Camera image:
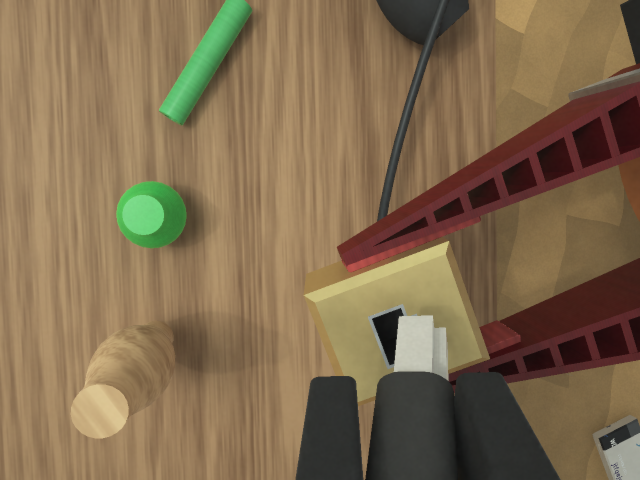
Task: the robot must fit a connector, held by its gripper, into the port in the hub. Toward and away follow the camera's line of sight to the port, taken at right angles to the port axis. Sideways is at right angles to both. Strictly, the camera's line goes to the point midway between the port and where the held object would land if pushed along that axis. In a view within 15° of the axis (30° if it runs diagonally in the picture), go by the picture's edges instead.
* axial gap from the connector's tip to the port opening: 12.6 mm
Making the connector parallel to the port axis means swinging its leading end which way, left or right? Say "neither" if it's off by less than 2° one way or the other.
left
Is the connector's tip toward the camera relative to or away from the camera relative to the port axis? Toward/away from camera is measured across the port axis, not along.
toward
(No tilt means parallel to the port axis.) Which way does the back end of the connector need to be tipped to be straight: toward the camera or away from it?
The back end needs to be tipped toward the camera.
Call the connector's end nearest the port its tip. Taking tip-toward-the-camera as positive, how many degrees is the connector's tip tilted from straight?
18 degrees
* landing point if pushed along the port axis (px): (407, 317)
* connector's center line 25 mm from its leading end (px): (414, 446)
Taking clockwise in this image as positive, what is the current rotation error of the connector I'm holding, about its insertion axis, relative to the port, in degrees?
+11°
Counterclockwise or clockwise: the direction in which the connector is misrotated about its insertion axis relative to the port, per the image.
clockwise
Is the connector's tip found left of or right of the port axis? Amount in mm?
right, 4.6 mm
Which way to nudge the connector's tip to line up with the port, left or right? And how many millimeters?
left, 4.6 mm
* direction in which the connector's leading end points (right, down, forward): [0.19, -0.56, 0.81]
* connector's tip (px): (418, 336)
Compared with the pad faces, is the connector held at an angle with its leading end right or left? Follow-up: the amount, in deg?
right, 11°
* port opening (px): (395, 336)
